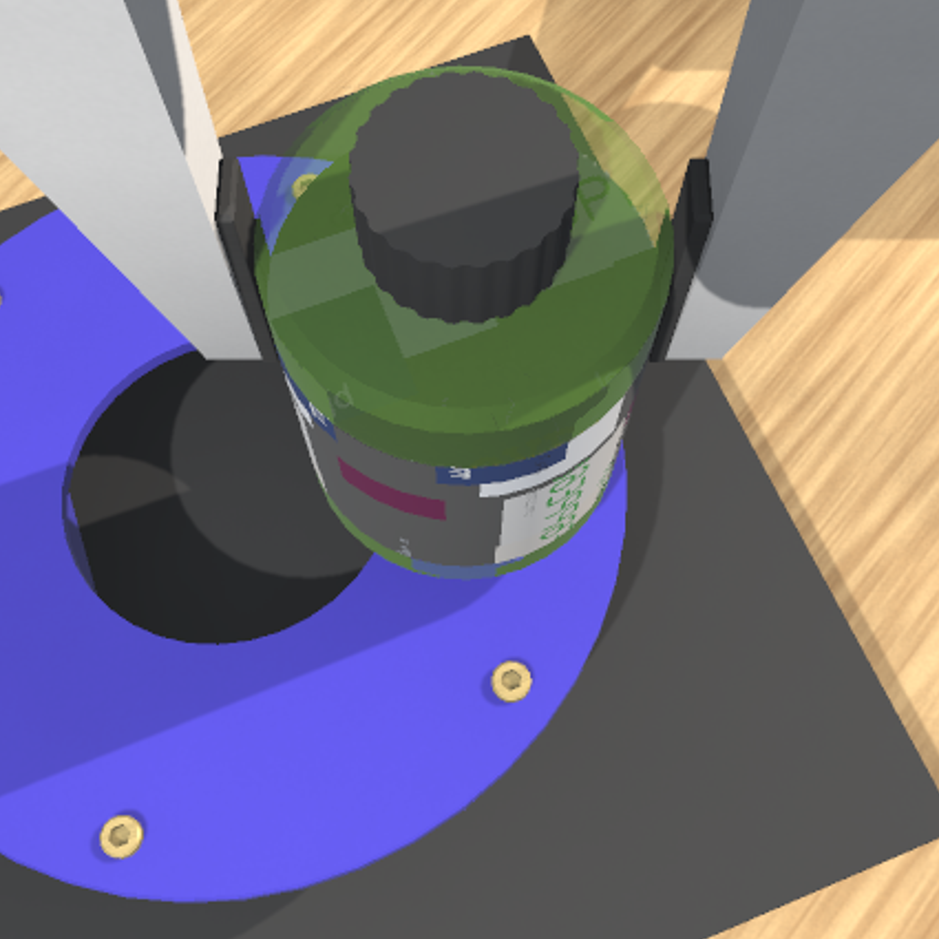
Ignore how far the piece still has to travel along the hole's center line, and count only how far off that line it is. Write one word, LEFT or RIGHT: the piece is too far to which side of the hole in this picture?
RIGHT
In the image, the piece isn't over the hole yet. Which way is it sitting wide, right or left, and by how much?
Right, 37 mm
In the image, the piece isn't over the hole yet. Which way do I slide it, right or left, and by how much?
Left, 37 mm
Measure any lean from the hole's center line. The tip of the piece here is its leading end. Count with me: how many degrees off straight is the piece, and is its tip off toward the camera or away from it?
4 degrees, away from the camera.
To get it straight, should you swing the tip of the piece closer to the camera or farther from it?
closer
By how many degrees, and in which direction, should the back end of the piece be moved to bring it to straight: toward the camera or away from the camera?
4°, away from the camera
